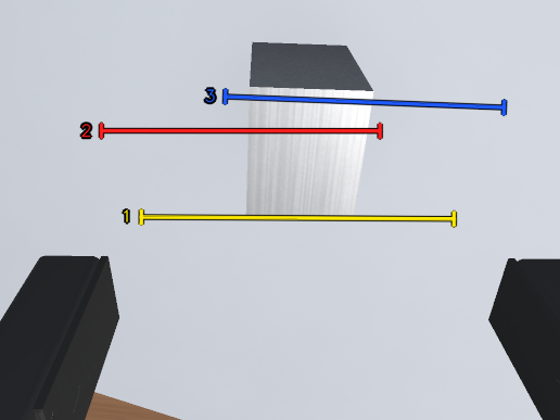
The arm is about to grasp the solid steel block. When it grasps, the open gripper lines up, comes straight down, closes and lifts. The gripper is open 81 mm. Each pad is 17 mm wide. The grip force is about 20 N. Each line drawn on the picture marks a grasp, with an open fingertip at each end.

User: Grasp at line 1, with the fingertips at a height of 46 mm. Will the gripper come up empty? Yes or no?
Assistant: Yes
